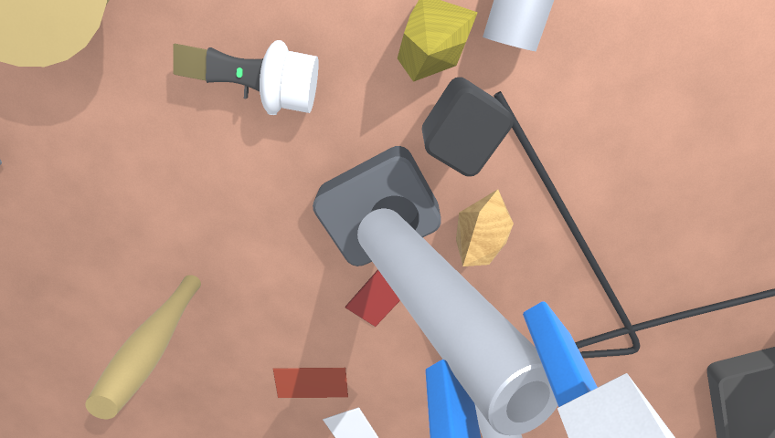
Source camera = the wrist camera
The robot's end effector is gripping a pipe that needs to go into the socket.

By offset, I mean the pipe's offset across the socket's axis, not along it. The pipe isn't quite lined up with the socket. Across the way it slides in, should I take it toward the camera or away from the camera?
toward

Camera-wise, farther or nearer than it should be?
Farther

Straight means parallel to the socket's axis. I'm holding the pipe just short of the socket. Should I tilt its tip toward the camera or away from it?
Toward the camera.

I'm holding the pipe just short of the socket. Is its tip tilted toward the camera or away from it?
Away from the camera.
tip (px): (381,231)
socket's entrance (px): (394,218)
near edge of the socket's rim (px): (395,195)
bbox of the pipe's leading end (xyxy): [357, 208, 403, 253]
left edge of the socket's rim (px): (370,217)
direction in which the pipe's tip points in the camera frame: [-0.34, -0.36, 0.87]
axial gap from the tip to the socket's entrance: 7.9 mm
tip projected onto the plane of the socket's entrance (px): (381,225)
